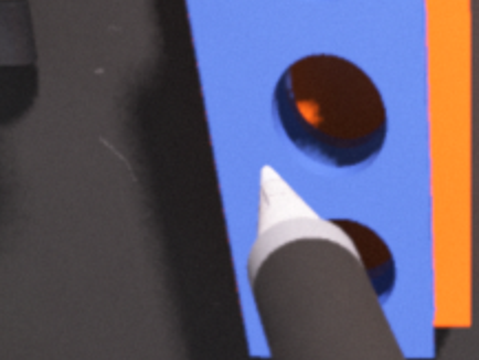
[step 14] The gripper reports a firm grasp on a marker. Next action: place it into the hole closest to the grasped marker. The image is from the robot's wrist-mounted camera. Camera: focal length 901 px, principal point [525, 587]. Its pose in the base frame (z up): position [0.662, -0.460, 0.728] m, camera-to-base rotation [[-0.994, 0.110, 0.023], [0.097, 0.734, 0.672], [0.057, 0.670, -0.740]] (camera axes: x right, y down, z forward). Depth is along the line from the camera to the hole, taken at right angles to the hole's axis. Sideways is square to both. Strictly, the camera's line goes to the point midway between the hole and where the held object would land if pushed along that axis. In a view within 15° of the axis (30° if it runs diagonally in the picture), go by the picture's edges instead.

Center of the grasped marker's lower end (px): [266, 171]
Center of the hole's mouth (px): [329, 118]
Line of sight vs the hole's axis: 16°
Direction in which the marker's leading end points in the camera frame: [-0.34, -0.72, 0.61]
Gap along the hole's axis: 36 mm
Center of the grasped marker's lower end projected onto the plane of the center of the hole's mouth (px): [293, 114]
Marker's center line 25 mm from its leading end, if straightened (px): [242, 223]
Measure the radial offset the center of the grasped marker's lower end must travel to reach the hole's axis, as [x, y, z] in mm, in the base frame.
[-7.3, 1.5, 0.0]
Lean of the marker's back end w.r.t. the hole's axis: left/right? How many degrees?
18° right
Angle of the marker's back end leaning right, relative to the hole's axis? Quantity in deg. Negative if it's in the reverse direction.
+18
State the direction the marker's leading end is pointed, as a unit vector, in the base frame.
[0.27, -0.15, -0.95]
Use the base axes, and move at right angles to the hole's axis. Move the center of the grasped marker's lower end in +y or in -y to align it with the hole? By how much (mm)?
2 mm +y
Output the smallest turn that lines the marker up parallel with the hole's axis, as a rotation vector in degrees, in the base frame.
[9, 16, 0]
